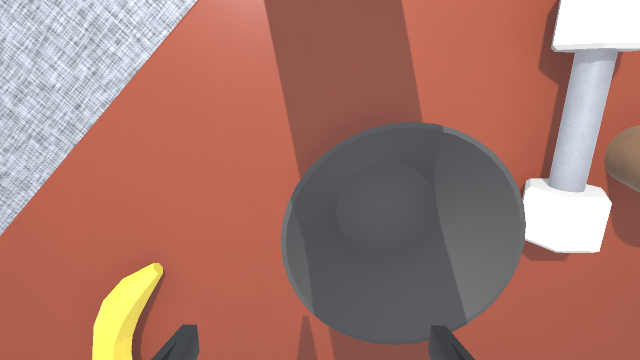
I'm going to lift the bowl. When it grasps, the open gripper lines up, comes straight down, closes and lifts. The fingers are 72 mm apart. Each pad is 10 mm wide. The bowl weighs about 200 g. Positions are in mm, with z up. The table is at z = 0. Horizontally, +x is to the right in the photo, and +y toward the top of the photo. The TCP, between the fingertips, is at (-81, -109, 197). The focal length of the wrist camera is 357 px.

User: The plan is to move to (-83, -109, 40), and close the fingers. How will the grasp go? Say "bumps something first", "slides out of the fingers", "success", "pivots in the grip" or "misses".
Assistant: pivots in the grip
